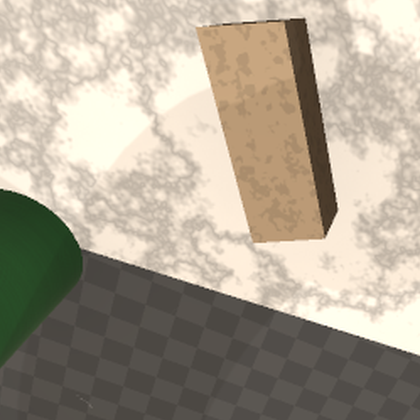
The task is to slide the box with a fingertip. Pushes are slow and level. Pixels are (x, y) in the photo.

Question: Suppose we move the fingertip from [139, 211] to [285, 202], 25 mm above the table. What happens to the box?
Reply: It slides, and turns counterclockwise by about 25° (seen from above).
